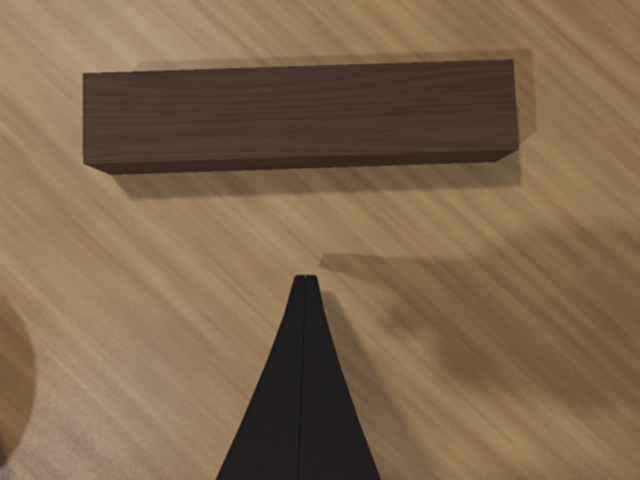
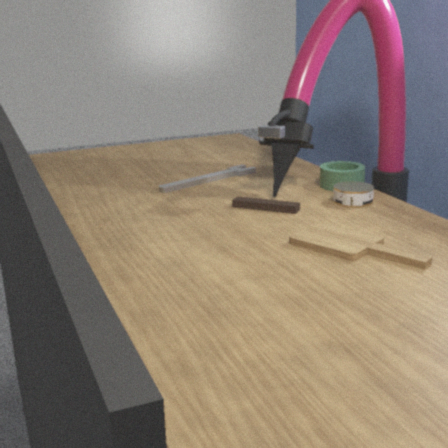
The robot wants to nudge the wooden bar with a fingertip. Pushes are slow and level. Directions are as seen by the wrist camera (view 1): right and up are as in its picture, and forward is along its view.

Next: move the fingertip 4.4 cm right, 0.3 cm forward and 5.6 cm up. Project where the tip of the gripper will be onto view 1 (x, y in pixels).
(433, 115)

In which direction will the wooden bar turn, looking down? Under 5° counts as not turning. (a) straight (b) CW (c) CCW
c

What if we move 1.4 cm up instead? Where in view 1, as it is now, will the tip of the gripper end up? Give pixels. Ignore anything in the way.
(306, 237)

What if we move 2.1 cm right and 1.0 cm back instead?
(371, 281)
